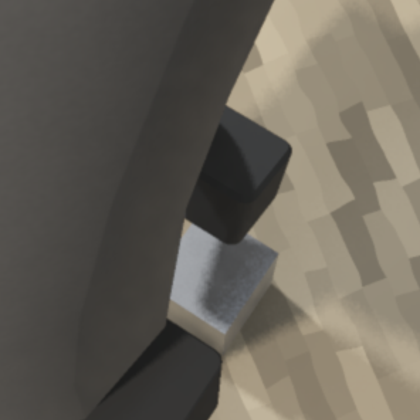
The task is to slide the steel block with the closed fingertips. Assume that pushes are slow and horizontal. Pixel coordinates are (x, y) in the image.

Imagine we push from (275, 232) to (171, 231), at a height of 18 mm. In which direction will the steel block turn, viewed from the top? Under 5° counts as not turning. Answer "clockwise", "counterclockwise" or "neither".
counterclockwise
